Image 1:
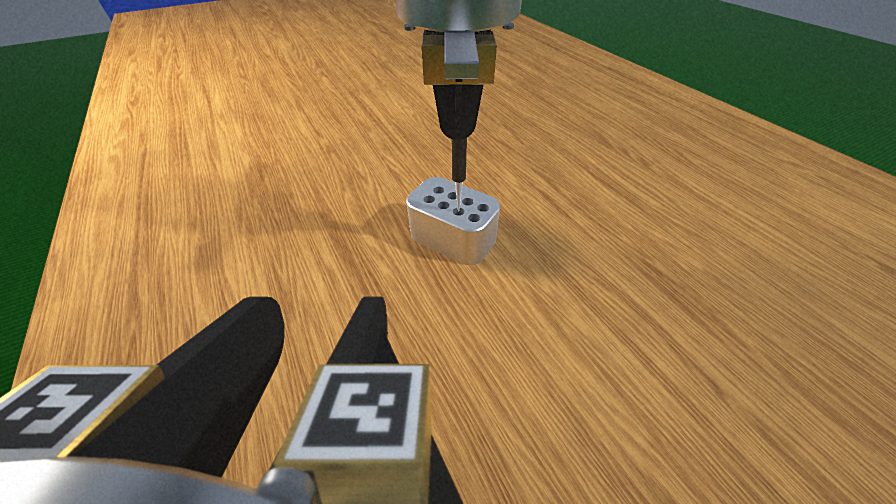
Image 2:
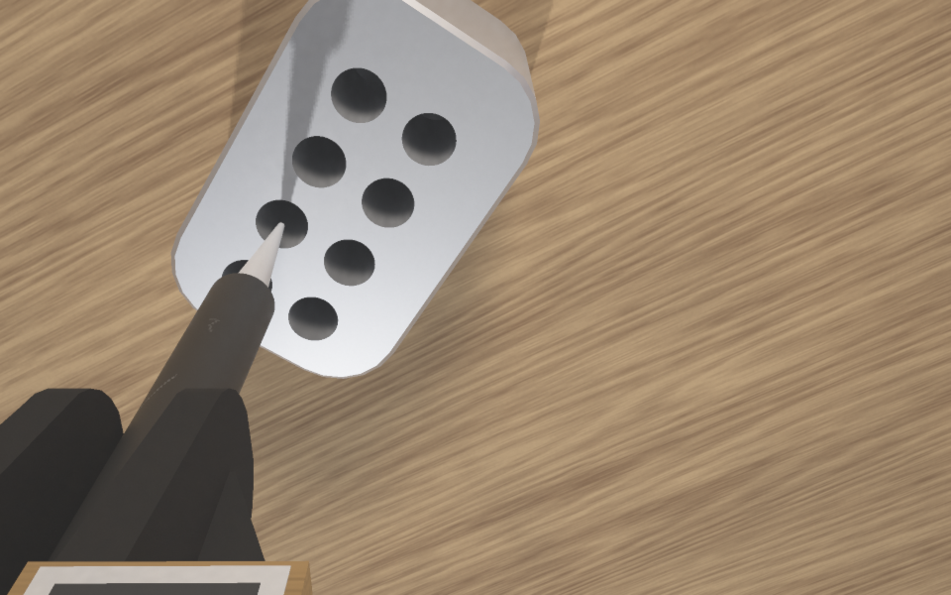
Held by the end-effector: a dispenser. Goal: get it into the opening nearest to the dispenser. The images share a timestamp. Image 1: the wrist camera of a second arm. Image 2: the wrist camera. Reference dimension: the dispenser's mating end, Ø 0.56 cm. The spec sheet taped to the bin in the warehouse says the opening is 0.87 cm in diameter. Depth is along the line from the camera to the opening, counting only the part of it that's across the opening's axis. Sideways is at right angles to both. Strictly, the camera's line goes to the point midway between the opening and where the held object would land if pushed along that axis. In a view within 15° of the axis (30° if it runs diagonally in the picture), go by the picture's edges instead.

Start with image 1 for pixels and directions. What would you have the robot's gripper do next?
It's lined up and straight, so guide it straight in.
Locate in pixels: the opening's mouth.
(458, 211)
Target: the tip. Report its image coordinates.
(458, 210)
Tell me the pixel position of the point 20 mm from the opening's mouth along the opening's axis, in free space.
(458, 188)
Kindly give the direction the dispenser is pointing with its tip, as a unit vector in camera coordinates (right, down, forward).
[0.01, 0.66, 0.75]
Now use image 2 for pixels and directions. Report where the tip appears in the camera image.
(281, 225)
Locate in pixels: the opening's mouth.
(281, 224)
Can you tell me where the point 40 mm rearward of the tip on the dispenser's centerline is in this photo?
(219, 347)
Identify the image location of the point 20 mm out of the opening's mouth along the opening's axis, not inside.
(255, 276)
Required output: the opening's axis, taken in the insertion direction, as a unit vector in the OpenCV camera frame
[-0.01, -0.44, 0.90]
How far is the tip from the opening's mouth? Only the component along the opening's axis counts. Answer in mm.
0.6 mm
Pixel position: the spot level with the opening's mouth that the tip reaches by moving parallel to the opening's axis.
(281, 224)
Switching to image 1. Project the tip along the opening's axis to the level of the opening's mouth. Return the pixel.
(458, 211)
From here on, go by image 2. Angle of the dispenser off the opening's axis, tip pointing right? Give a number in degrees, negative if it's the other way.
0
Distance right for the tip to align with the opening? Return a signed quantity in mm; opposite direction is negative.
0.0
